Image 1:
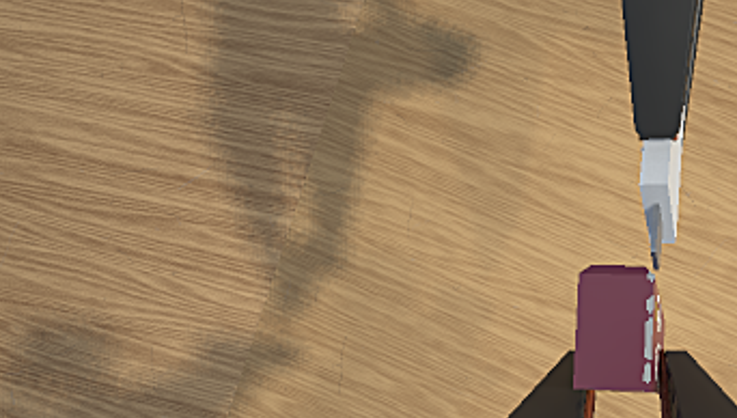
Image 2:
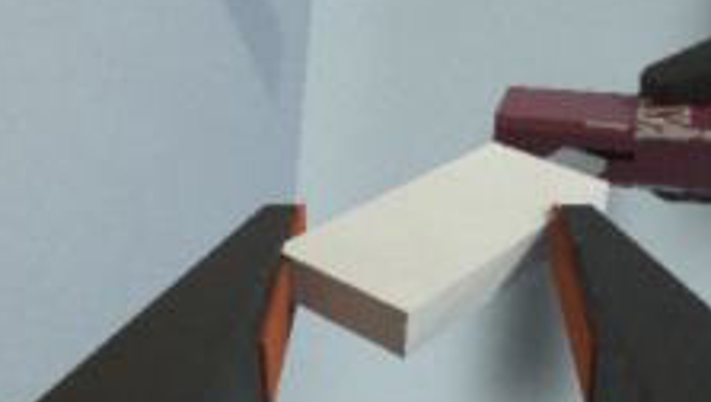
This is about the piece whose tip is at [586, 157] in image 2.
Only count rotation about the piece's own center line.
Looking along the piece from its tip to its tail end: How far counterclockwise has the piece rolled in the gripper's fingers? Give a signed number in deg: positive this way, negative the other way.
+6
